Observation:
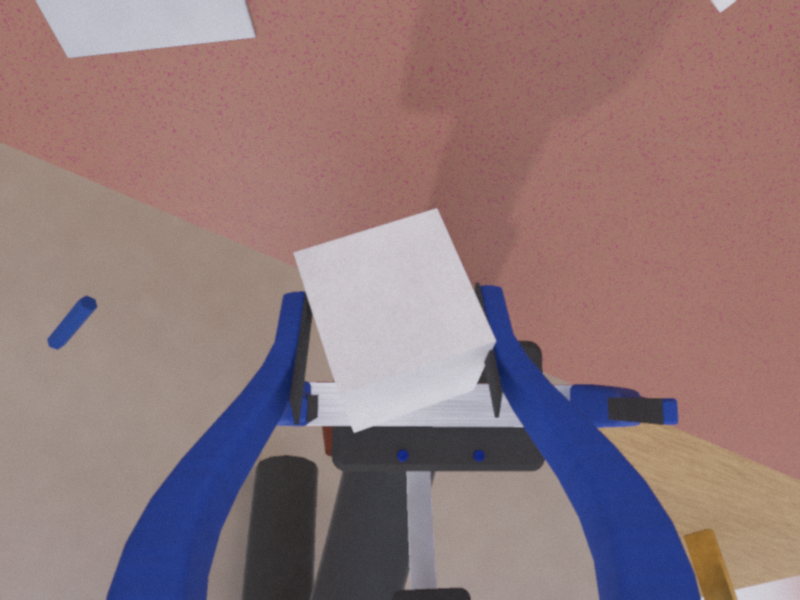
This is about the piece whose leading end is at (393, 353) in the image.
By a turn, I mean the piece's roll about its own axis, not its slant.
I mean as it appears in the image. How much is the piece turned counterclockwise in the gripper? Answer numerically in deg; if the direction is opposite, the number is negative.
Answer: 17.6
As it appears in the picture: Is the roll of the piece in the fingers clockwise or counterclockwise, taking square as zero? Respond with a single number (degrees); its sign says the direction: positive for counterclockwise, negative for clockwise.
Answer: 17.6
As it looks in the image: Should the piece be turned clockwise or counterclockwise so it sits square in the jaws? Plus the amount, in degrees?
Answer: 17.6 degrees clockwise
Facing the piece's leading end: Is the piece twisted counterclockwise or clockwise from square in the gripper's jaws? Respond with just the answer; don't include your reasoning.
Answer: clockwise
